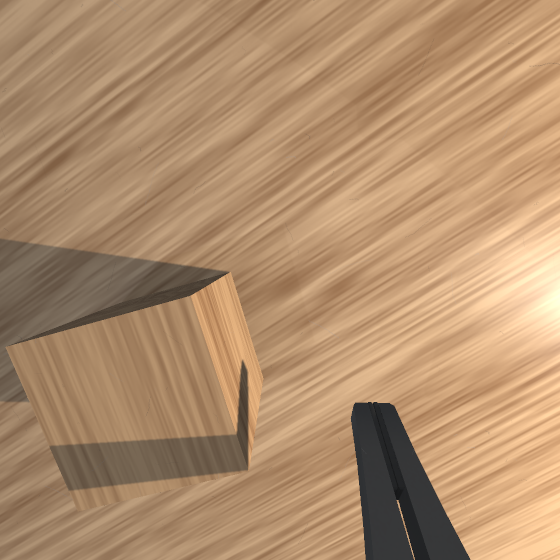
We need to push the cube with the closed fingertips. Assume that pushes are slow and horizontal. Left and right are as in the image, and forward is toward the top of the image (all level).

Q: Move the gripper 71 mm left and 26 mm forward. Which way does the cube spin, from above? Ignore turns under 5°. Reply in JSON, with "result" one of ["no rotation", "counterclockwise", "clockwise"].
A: {"result": "counterclockwise"}

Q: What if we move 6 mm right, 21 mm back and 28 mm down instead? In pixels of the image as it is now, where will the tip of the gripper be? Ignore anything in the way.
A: [363, 412]

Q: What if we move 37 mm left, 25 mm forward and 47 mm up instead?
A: [233, 443]
